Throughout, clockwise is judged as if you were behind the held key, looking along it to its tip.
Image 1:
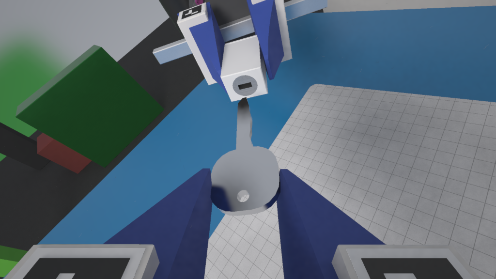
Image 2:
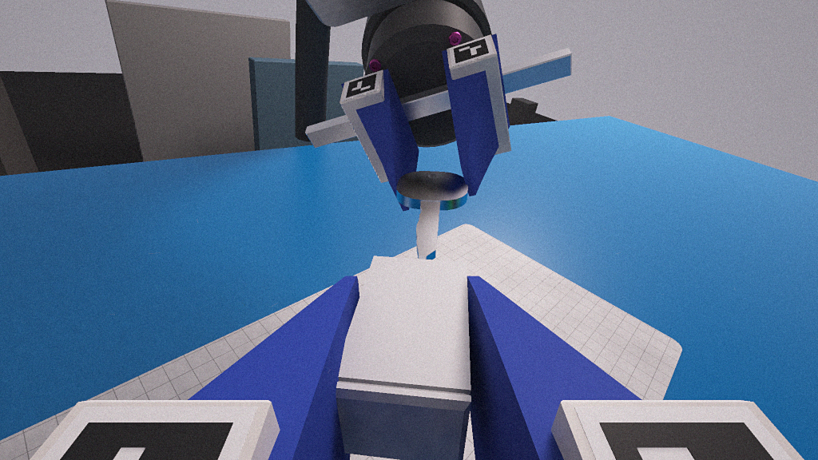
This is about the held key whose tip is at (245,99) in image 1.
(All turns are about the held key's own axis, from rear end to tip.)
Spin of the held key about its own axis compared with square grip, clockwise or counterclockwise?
Counterclockwise
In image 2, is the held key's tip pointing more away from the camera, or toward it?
Toward
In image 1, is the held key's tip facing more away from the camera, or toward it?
Away
